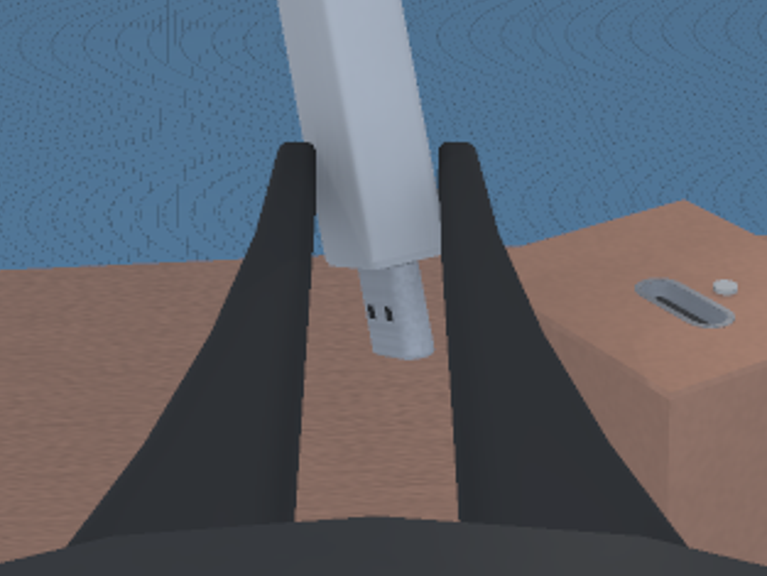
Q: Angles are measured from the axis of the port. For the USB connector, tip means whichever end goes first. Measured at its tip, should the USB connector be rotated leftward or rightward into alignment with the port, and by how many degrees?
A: Leftward, 12°
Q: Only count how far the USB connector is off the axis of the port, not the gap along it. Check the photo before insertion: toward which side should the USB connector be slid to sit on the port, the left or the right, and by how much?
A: The right, 21.4 mm
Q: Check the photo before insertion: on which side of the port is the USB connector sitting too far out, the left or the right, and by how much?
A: The left, 21.4 mm
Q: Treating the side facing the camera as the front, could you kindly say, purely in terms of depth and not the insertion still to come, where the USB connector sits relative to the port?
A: In front of it
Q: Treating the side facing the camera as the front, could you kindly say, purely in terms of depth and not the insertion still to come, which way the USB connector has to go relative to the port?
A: Toward the back
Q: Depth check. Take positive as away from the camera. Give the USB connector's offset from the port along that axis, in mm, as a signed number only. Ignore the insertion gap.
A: -14.6
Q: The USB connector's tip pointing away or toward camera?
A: toward
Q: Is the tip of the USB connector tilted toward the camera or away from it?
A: toward
